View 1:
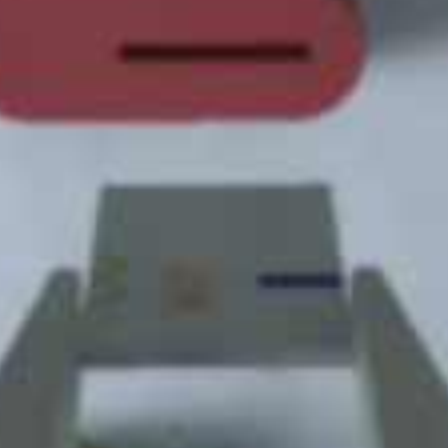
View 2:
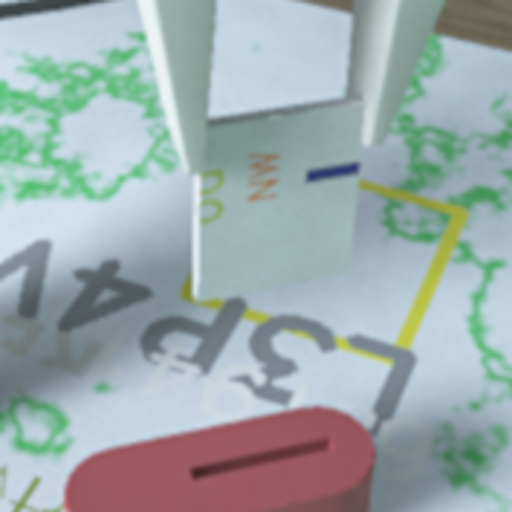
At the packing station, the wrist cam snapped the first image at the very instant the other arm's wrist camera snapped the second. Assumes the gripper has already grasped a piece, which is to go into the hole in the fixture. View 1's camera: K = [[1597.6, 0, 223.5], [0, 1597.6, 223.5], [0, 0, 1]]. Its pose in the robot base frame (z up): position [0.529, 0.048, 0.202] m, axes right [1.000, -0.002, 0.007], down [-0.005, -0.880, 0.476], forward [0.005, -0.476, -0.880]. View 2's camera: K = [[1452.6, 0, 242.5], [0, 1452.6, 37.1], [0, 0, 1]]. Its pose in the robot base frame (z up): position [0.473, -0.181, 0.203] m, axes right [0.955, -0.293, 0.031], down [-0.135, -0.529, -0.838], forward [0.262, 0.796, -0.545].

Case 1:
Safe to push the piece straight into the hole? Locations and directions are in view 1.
Yes. It's lined up and straight, so guide it straight in.
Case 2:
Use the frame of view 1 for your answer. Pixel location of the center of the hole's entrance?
(215, 52)
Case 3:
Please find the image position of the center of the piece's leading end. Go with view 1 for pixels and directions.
(215, 191)
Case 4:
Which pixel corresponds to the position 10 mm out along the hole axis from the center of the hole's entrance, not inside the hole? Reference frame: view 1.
(215, 84)
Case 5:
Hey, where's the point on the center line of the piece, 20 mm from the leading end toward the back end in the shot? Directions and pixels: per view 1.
(216, 289)
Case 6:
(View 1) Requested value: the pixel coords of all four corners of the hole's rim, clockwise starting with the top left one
(117, 43), (312, 42), (311, 61), (118, 62)
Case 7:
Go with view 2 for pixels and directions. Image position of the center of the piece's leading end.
(272, 283)
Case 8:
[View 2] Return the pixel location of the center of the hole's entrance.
(262, 458)
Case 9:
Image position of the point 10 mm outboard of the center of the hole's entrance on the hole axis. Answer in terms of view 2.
(265, 415)
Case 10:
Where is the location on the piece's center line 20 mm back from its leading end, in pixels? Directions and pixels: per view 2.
(278, 178)
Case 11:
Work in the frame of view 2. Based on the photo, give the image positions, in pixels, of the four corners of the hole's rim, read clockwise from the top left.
(189, 468), (329, 437), (335, 448), (193, 480)
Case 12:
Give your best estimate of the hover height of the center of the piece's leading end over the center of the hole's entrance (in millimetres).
38
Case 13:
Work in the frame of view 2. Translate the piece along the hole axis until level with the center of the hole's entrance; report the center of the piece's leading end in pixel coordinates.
(262, 457)
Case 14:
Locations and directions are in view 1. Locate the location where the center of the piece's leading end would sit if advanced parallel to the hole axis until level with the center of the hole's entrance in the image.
(214, 51)
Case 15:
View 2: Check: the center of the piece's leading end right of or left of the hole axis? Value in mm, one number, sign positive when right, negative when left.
0
